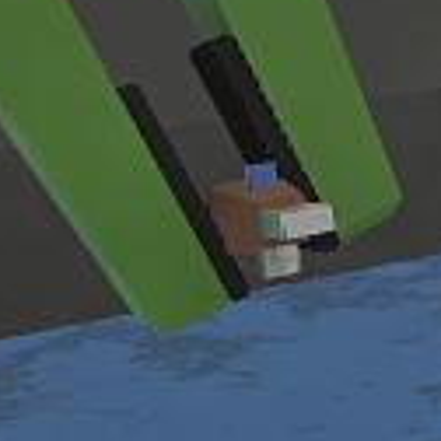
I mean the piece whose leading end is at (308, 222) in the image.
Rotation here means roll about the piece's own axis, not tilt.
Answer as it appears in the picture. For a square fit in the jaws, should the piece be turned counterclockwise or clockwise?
Counterclockwise
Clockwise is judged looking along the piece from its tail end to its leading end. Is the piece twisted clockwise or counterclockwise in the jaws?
Counterclockwise
